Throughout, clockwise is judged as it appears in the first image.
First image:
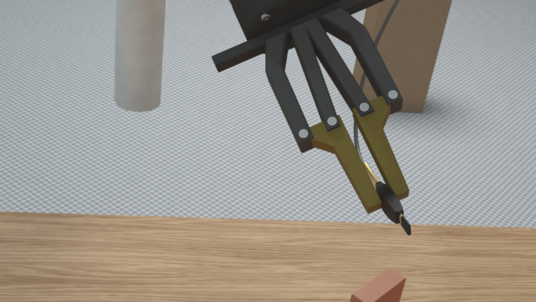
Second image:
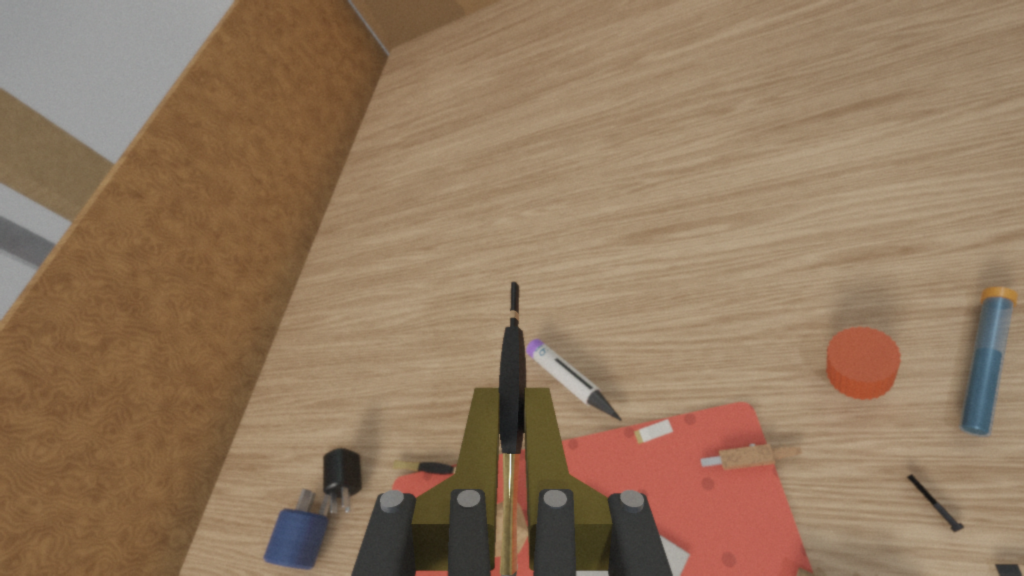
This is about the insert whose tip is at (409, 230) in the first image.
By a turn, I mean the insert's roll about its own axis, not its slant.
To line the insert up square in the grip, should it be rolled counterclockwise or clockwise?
counterclockwise

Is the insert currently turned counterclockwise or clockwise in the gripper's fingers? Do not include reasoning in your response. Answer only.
clockwise
